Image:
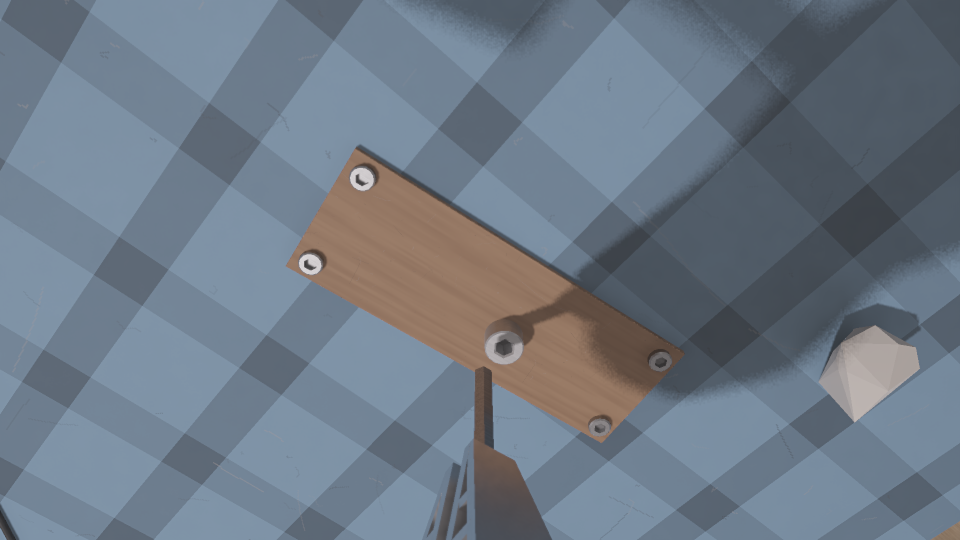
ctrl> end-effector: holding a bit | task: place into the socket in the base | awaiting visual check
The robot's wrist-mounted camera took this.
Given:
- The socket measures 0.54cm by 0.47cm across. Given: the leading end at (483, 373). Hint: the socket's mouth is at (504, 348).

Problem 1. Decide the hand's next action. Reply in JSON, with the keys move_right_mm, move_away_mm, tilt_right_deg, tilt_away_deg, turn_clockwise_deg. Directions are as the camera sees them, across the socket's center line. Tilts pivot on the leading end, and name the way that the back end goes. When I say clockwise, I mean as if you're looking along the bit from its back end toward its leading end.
{"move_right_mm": 6.1, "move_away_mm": 0.2, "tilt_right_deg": 0, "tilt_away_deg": 0, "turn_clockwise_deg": 0}
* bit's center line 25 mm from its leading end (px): (483, 434)
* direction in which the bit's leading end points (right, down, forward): [0.00, -0.42, 0.91]
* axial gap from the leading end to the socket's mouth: 12 mm
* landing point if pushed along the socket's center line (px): (482, 348)
